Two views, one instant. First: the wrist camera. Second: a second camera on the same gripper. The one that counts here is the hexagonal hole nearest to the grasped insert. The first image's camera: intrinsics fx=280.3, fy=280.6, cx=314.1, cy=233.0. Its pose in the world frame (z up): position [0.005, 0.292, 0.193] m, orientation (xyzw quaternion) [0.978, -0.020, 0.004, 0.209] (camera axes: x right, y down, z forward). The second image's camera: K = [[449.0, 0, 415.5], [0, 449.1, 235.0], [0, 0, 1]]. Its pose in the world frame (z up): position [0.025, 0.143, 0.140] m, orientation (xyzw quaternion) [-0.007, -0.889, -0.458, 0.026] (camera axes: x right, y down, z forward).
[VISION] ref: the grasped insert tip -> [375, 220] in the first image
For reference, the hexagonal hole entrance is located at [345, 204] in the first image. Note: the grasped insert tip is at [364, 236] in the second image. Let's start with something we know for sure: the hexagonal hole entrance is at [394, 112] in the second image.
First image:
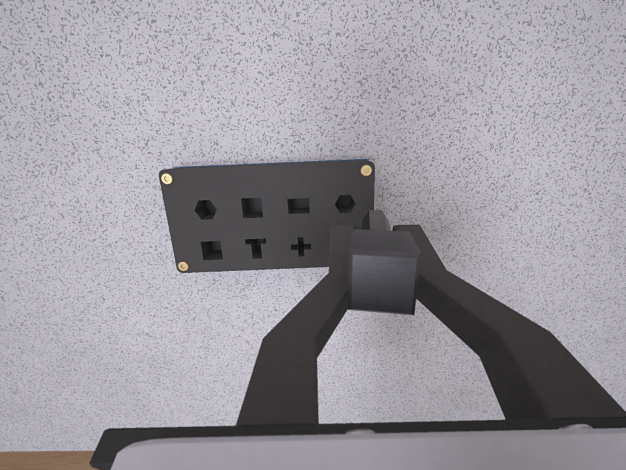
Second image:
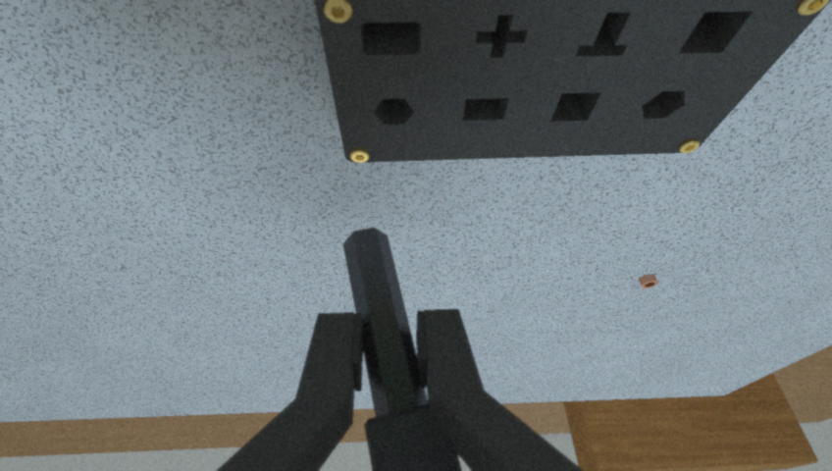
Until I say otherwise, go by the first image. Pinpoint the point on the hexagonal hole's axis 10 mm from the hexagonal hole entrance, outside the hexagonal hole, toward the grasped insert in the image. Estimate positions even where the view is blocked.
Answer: [347, 207]
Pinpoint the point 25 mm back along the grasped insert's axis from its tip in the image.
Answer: [377, 236]
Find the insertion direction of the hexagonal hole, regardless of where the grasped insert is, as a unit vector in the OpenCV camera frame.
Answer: [-0.01, -0.28, 0.96]
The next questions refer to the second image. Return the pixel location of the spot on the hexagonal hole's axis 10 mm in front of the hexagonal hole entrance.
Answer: [394, 136]
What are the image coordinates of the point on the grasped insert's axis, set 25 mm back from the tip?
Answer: [383, 324]
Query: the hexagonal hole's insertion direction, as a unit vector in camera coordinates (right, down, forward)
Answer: [-0.05, -0.88, 0.46]
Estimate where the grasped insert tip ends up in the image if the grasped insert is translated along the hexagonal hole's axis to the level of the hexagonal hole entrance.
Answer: [365, 112]
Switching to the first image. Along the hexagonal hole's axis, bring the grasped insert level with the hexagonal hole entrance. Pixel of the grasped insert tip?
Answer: [359, 203]
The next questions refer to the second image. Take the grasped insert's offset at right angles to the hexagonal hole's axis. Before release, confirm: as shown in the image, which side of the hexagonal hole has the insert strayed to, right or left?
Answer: Left
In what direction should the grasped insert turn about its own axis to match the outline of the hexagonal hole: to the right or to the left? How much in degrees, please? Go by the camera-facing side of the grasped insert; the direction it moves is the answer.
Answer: left, 1.6°
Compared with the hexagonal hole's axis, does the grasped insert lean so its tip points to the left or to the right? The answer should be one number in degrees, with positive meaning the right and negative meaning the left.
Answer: -10.9
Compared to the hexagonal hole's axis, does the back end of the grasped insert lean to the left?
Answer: no
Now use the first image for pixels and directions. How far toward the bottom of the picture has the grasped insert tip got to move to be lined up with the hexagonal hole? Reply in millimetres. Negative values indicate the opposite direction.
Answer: 0
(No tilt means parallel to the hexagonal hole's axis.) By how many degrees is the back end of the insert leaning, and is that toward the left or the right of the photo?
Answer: 10.9°, toward the left.
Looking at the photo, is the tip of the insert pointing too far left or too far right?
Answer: It's pointing too far right.
